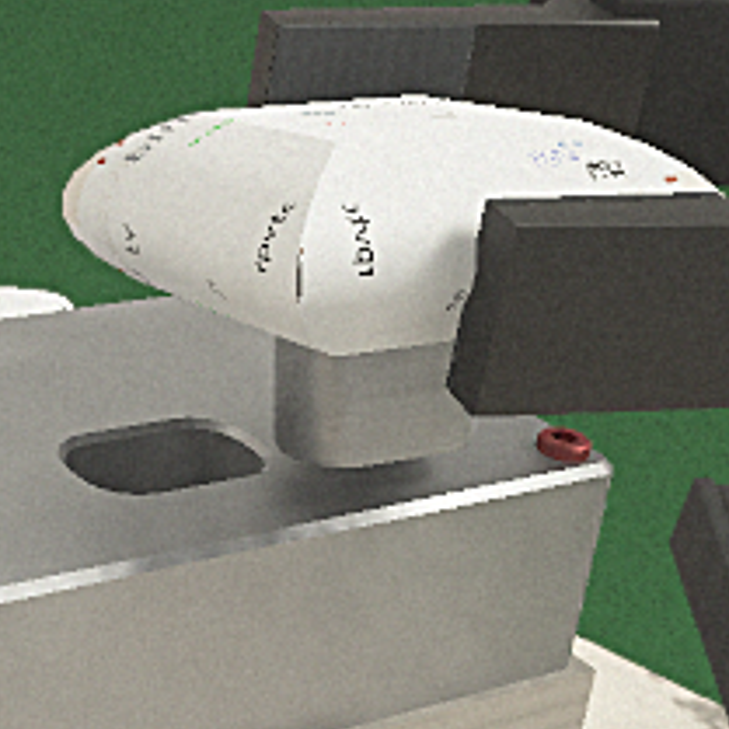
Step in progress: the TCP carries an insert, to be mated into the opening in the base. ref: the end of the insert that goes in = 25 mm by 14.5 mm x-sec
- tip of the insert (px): (374, 444)
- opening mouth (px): (166, 454)
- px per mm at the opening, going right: 8.2
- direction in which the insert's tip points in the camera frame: [0.02, 0.98, 0.21]
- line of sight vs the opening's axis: 64 degrees
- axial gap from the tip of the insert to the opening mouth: 3 mm
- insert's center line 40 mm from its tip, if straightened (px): (428, 133)
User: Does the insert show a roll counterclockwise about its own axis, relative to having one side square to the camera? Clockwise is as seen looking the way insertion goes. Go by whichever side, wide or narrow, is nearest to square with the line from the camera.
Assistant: yes
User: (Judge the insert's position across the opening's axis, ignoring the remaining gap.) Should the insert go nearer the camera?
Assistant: Yes
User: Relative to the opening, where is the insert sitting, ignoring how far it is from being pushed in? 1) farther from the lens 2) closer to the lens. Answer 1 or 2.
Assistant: 1
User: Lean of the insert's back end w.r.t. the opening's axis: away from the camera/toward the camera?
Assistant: away
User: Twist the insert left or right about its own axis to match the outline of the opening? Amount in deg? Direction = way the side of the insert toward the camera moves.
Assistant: right, 6 degrees
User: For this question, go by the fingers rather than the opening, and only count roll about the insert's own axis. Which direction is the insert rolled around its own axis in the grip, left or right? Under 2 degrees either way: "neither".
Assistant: right
